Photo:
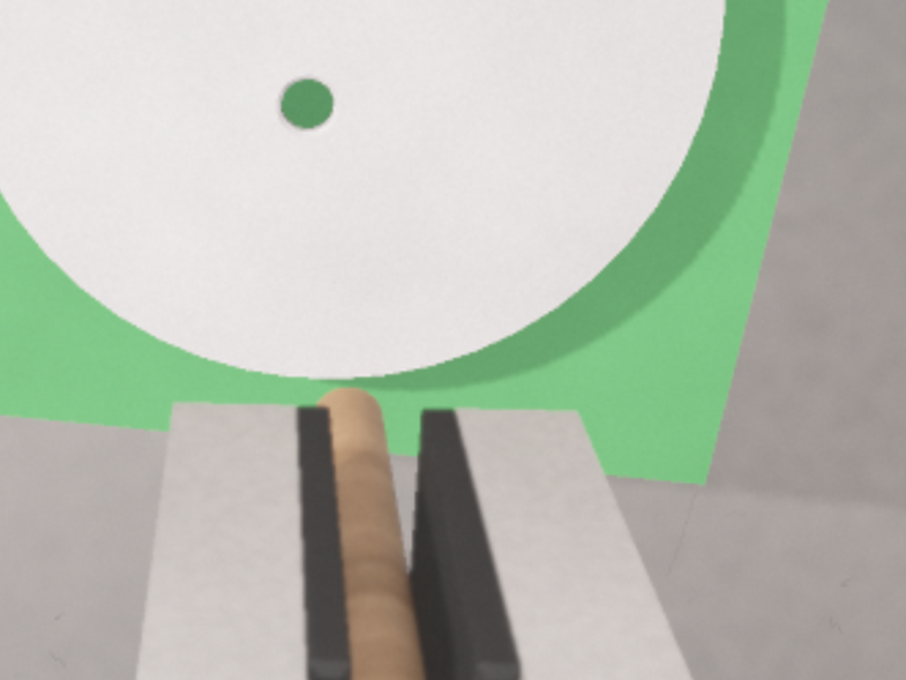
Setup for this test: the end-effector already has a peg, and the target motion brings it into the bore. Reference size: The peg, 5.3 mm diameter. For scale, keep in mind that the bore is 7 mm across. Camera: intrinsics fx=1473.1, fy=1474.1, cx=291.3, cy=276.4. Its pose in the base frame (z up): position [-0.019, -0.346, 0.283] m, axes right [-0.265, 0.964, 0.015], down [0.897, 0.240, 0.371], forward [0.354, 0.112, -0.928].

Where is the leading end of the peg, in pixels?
(347,419)
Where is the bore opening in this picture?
(308,106)
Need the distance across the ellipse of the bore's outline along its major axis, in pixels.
54
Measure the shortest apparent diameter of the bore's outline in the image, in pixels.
52
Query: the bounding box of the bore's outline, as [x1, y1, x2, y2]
[281, 80, 335, 132]
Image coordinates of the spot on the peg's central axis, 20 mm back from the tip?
(364,568)
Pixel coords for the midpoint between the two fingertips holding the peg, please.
(365,571)
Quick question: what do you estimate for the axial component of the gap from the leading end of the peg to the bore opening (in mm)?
88
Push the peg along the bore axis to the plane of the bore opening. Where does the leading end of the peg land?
(313,108)
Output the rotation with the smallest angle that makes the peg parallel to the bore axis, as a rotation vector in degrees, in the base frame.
[0, 0, 0]
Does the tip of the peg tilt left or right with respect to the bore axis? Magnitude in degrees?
0°
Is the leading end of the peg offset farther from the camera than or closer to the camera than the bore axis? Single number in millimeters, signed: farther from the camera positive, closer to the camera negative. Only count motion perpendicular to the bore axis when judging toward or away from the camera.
0
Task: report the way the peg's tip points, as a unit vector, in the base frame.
[0.00, 0.00, -1.00]
